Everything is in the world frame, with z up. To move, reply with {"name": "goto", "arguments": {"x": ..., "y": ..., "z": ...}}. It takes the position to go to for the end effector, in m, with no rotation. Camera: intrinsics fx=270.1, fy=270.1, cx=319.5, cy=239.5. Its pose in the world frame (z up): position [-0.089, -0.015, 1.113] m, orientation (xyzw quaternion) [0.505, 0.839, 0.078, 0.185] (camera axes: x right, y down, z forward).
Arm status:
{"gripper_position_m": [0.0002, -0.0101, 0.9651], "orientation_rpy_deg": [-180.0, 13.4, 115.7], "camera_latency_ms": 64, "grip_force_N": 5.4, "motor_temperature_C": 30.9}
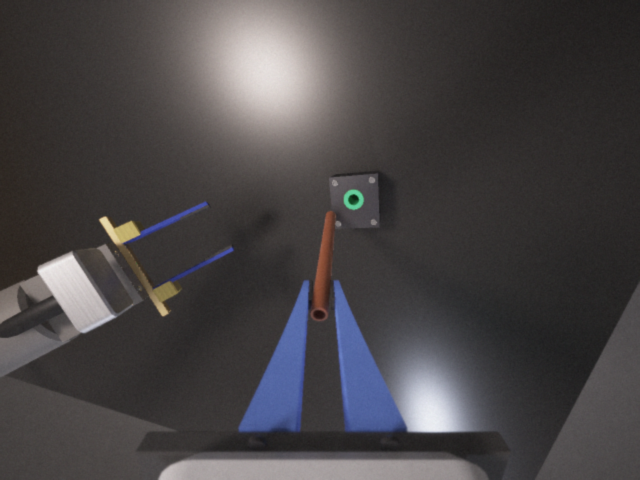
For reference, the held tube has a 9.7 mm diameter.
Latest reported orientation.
[-180.0, 13.4, 115.7]
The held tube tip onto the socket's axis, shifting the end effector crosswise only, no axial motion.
{"name": "goto", "arguments": {"x": -0.0226, "y": 0.0018, "z": 0.9651}}
